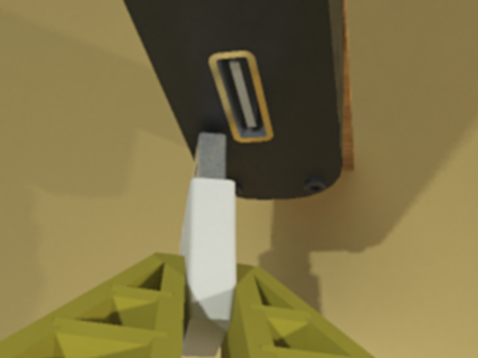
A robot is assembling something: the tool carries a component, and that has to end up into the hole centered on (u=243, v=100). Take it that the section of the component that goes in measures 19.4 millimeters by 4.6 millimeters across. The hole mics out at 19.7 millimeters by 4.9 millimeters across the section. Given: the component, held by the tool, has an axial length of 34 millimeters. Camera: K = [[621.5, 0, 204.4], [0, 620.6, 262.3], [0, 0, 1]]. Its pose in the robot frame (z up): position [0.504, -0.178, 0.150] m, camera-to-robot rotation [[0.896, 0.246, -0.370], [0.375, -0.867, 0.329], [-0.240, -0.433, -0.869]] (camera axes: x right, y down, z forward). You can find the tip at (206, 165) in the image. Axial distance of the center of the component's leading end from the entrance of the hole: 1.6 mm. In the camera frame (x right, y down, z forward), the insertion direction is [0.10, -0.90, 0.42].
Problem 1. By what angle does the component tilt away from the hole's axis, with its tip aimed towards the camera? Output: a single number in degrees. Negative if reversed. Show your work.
Tip at (206, 165)
30 mm back along its center line: (204, 314)
If it were straight, that would be at (187, 314)
The difference has a component of 1.5 px closer to the camera
At about 2.07 px/mm, that's 1.5 / 2.07 = 0.7 mm
Its rear end leans asin(0.7 / 30) = 1° that way, so its tip points farther from the camera
So: -1
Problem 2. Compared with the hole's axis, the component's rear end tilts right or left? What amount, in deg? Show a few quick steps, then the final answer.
Tip at (206, 165)
30 mm back along its center line: (204, 314)
If it were straight, that would be at (187, 314)
The difference has a component of 16.1 px right
At about 6.0 px/mm, that's 16.1 / 6.0 = 2.7 mm
Its rear end leans asin(2.7 / 30) = 5° that way, so its tip points left
So: right, 5°
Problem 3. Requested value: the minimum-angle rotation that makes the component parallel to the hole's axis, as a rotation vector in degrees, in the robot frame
[0, 0, -5]
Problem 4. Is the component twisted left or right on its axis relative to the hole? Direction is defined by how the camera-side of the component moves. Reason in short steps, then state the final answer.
Across its tip, its midline runs from (193, 164) to (218, 165)
Matched to the hole, that would run from (194, 166) to (218, 163)
So it's rolled about 21° right
So: right
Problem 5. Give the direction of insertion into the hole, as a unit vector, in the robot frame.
[-0.29, 0.96, 0.00]
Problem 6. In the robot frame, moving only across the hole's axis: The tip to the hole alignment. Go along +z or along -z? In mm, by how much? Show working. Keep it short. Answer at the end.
Move right ≈ 5.2 mm, along [0.92, 0.28, -0.28]
Move farther from the camera ≈ -17.2 mm, along [-0.27, -0.08, -0.96]
z: 5.2 × -0.28 + -17.2 × -0.96 = 15.1 mm
So: +z, 15.1 mm
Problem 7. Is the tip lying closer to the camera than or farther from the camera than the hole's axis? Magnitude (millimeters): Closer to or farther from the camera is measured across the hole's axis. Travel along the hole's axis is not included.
farther, 17.2 mm
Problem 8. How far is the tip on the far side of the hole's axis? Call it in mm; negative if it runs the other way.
17.2
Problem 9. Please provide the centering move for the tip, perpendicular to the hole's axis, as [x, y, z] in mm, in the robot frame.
[9.4, 2.8, 15.1]
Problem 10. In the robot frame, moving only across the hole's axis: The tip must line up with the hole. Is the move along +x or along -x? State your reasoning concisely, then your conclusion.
Move right ≈ 5.2 mm, along [0.92, 0.28, -0.28]
Move farther from the camera ≈ -17.2 mm, along [-0.27, -0.08, -0.96]
x: 5.2 × 0.92 + -17.2 × -0.27 = 9.4 mm
So: +x
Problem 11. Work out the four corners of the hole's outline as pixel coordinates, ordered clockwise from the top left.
(215, 58), (247, 55), (267, 136), (240, 138)
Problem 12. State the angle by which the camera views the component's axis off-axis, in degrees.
55°
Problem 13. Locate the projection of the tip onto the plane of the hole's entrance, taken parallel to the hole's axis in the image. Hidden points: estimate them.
(207, 157)
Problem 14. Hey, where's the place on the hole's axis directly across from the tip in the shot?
(242, 108)
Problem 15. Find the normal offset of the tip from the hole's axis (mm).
18.0 mm
